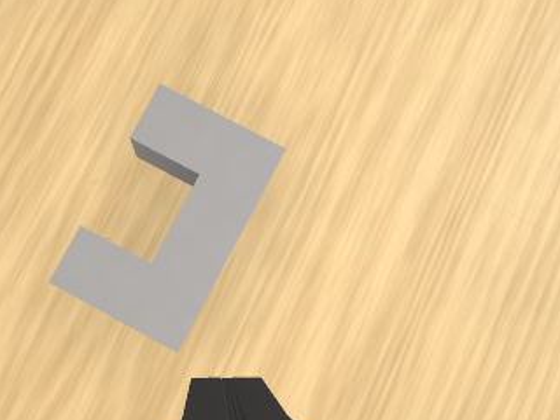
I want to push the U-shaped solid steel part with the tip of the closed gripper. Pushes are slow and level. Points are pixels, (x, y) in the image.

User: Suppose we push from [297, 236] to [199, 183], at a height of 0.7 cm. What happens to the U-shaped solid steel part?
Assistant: It slides, and turns counterclockwise by about 30° (seen from above).
